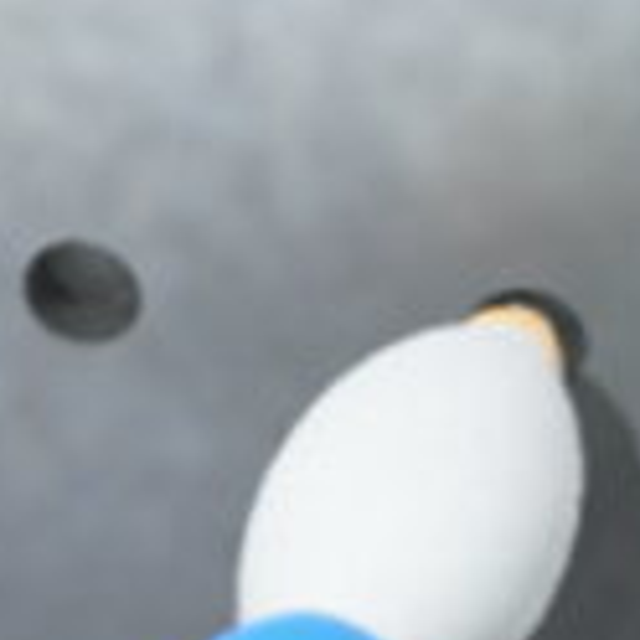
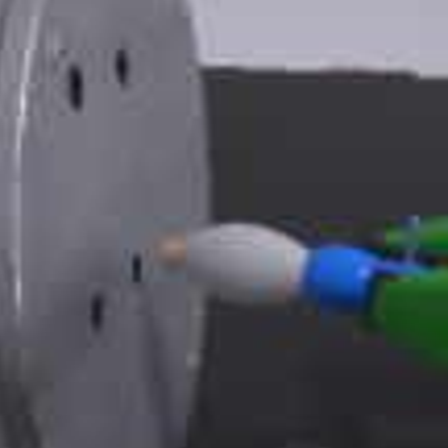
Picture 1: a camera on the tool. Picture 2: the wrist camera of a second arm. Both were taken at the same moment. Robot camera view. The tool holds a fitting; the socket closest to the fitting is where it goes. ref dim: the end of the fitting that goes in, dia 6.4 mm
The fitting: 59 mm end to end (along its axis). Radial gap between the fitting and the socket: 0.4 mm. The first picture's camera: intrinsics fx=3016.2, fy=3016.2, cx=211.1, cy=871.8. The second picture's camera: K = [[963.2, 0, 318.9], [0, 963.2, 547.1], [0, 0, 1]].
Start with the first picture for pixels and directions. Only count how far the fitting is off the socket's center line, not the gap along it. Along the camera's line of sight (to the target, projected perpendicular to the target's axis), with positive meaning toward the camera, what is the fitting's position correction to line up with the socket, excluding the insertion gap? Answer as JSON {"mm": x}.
{"mm": -4.3}

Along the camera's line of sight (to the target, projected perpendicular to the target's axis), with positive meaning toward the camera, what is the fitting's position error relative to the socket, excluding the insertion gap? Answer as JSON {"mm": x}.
{"mm": 4.3}

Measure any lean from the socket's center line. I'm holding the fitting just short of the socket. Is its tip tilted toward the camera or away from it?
Toward the camera.

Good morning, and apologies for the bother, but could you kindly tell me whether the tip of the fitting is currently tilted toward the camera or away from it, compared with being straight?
Toward

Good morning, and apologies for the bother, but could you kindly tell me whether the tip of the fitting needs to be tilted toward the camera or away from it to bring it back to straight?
Away

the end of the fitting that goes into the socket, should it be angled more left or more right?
left

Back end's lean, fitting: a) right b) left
b

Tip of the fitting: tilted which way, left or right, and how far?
10° to the right
